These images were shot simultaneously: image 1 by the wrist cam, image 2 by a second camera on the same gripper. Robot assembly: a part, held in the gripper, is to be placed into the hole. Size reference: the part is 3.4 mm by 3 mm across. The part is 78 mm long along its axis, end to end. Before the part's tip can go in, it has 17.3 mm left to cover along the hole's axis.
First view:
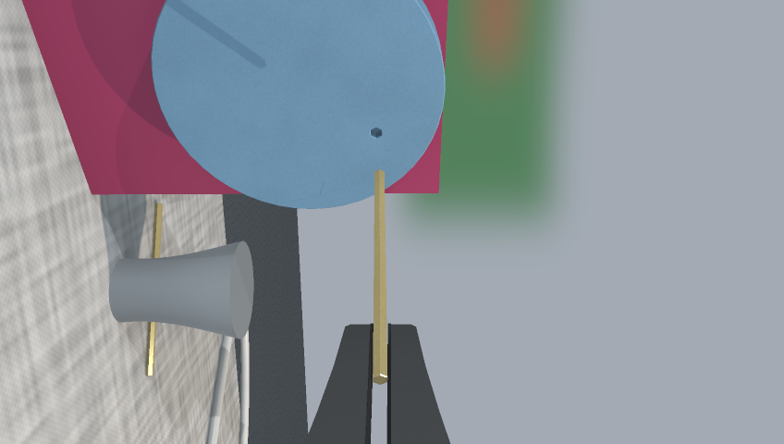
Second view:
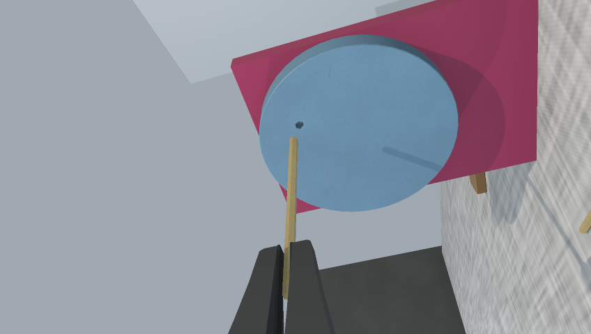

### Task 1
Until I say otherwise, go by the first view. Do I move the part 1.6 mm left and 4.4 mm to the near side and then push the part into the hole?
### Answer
Yes. It's already straight, so go ahead.
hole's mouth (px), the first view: (376, 133)
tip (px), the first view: (379, 173)
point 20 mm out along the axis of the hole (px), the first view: (374, 165)
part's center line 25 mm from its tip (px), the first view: (379, 223)
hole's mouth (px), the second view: (299, 125)
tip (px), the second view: (293, 139)
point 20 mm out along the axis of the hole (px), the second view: (300, 151)
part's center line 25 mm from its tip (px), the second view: (292, 177)
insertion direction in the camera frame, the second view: [0.00, -0.60, 0.80]
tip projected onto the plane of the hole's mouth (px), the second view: (293, 117)
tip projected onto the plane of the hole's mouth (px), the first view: (380, 145)
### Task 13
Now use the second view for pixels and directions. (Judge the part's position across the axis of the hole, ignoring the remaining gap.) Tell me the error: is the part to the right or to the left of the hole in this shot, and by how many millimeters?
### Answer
To the left, 2.6 millimeters
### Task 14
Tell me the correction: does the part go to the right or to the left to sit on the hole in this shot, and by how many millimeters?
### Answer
To the right, 2.6 millimeters
